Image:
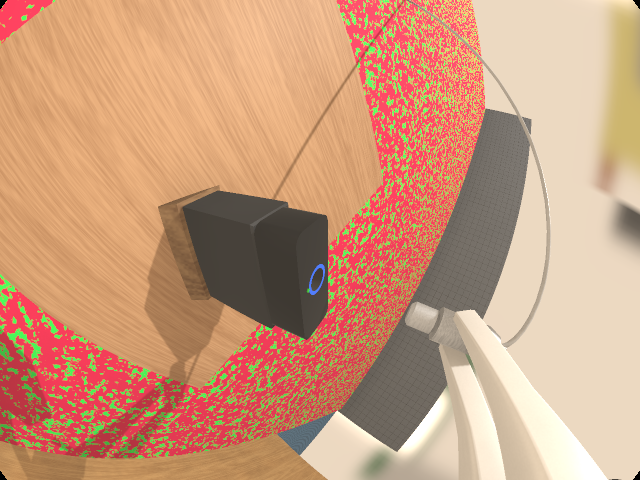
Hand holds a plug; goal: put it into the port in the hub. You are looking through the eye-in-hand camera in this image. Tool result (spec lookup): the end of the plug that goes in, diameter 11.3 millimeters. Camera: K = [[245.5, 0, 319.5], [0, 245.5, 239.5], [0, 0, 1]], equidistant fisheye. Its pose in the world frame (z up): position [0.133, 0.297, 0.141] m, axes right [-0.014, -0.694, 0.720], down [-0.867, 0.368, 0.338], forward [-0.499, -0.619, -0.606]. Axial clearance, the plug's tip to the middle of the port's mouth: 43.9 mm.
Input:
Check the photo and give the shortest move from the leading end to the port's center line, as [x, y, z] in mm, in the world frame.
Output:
[5.0, 2.6, 0.7]

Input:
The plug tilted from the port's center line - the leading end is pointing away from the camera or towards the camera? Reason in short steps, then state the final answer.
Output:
If it were straight, the plug would be seen about 90° from end-on
It's seen about 95° from end-on
Its tail end leans 95 - 90 = 5° away from the camera, so its leading end points towards the camera
Answer: towards

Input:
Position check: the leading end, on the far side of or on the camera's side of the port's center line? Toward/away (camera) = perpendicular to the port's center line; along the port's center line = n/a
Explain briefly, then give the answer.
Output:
Leading end at x=408, y=311, port at x=317, y=279
Gap along the axis ≈ 43.9 mm
Pushed straight in, it lands at x=320, y=284
Its miss has a component of 4.3 px away from the camera
Scale that way ≈ 0.8 px/mm
Offset = 4.3 / 0.8 = 5.4 mm
Answer: far side

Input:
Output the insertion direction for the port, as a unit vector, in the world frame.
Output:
[0.00, 0.27, -0.96]

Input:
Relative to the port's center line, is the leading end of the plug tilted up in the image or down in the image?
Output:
up

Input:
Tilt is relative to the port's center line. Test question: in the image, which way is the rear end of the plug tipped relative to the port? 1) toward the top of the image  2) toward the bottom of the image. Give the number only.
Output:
2

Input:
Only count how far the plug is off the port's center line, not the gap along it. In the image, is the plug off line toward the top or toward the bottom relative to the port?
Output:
Toward the bottom

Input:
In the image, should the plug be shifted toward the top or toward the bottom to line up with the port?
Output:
Toward the top

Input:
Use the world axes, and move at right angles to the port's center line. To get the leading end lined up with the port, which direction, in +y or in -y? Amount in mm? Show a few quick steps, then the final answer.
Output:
Move down in the image ≈ -1.7 mm, along [-0.72, 0.66, 0.19]
Move away from the camera ≈ -5.4 mm, along [-0.69, -0.70, -0.19]
y: -1.7 × 0.66 + -5.4 × -0.7 = 2.7 mm
Answer: +y, 2.7 mm
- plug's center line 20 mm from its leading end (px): x=448, y=328
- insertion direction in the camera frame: [-0.88, -0.23, 0.42]
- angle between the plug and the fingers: 61°
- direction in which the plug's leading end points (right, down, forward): [-0.87, -0.35, 0.36]
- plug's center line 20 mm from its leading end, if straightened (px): x=450, y=323
